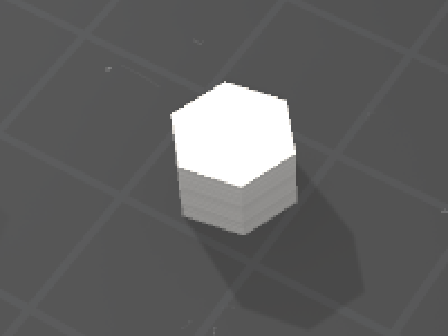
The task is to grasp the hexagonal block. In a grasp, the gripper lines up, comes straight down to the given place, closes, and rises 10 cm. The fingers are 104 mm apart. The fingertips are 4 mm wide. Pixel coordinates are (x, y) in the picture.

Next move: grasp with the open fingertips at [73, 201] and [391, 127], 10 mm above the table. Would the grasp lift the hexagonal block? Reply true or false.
true
